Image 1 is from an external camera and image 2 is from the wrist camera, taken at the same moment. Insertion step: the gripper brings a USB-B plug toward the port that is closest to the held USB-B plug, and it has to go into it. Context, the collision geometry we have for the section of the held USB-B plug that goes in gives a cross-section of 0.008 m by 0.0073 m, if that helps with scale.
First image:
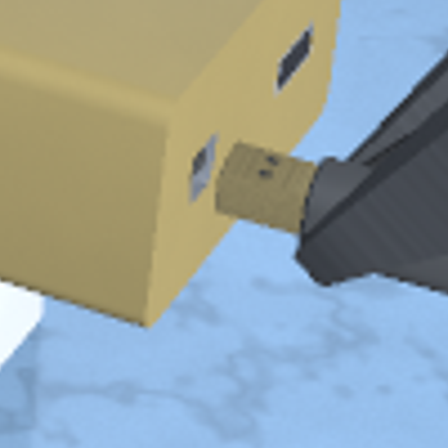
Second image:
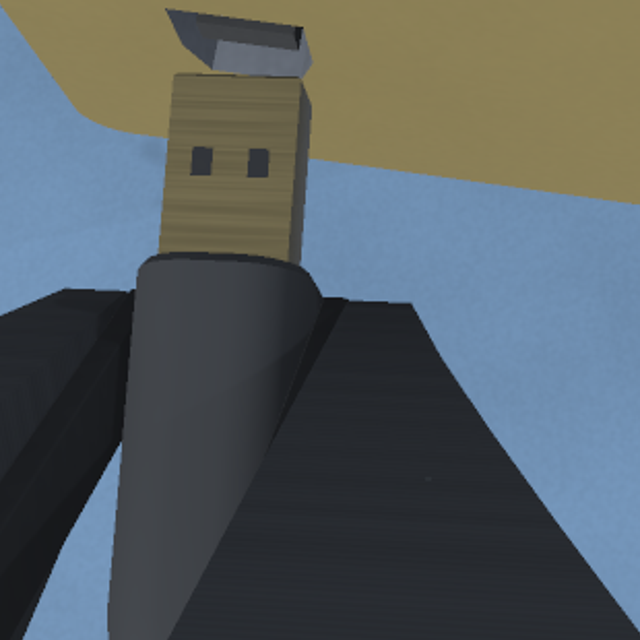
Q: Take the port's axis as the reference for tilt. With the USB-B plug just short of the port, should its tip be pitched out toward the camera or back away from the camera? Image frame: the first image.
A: Back away from the camera
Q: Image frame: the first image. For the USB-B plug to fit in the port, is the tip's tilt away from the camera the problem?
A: No
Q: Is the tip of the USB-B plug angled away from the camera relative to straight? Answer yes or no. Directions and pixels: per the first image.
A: no
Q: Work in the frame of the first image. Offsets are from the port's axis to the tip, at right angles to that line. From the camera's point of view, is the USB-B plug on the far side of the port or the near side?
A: The far side
